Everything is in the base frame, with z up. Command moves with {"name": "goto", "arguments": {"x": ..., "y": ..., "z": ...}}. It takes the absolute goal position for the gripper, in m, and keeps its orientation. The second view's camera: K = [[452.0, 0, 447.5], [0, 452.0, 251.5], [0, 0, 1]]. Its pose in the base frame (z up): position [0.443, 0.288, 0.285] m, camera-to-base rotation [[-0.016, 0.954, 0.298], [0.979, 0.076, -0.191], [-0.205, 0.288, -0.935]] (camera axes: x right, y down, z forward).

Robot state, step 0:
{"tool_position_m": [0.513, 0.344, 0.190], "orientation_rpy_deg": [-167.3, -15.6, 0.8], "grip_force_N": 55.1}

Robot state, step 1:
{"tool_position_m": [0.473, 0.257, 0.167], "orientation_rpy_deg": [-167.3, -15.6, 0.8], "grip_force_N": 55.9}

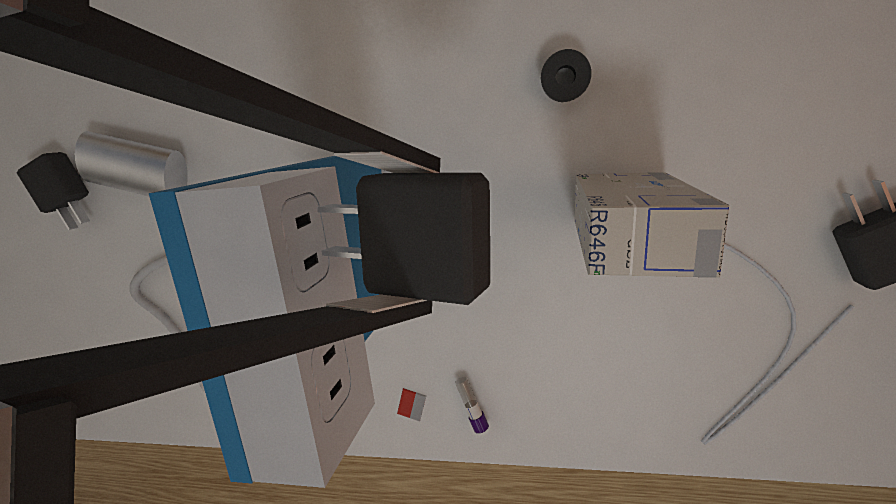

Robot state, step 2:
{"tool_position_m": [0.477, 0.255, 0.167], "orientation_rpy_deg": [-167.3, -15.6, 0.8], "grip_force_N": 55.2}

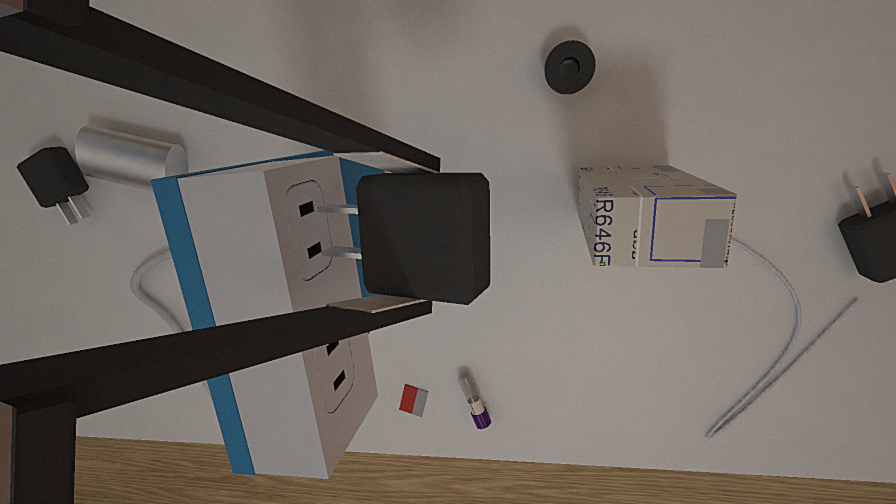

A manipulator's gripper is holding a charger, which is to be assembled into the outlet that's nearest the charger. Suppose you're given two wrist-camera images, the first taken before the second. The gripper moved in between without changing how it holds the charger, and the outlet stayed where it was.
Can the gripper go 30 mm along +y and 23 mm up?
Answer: {"name": "goto", "arguments": {"x": 0.477, "y": 0.285, "z": 0.190}}

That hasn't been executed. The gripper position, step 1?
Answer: [0.473, 0.257, 0.167]

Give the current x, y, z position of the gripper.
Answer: [0.477, 0.255, 0.167]
